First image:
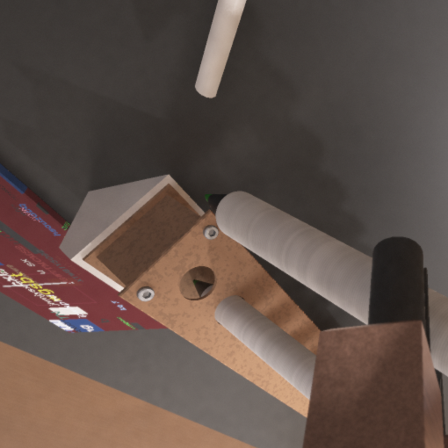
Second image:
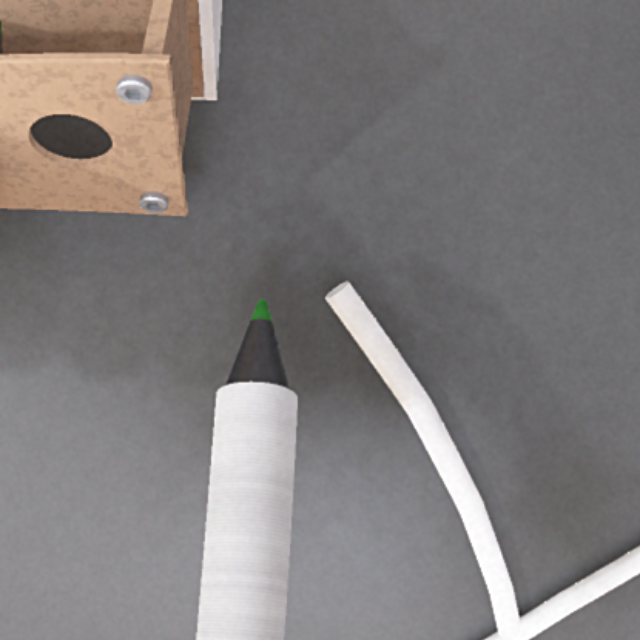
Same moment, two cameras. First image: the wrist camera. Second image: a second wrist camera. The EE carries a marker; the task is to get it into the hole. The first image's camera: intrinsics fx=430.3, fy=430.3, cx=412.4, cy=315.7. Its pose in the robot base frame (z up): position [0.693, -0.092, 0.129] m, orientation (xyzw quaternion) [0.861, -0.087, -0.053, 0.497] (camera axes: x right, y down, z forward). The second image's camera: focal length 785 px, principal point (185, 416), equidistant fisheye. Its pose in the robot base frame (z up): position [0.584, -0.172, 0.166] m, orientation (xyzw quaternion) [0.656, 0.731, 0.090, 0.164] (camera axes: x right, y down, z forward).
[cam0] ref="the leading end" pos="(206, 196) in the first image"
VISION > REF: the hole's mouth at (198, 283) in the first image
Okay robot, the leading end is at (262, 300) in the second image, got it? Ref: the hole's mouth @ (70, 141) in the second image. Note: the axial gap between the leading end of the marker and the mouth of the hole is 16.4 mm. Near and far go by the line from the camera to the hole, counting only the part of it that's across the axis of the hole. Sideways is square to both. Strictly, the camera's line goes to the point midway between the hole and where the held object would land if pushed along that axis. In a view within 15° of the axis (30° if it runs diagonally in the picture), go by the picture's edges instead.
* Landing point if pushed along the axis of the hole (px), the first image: (180, 179)
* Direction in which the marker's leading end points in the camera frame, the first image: [-0.75, -0.44, 0.50]
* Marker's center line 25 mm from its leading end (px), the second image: (254, 439)
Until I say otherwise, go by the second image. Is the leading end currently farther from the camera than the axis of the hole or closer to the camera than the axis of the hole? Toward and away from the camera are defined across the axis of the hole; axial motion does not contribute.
Farther
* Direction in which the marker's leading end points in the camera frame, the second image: [0.09, -0.95, 0.30]
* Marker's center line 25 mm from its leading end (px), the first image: (253, 223)
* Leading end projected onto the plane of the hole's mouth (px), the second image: (269, 221)
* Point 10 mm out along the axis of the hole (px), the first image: (212, 295)
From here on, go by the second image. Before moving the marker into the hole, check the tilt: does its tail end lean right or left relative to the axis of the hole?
Right
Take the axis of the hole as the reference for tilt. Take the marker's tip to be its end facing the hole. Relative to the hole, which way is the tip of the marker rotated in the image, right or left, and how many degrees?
Left, 2 degrees
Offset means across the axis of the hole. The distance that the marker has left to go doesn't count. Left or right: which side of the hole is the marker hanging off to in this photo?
right
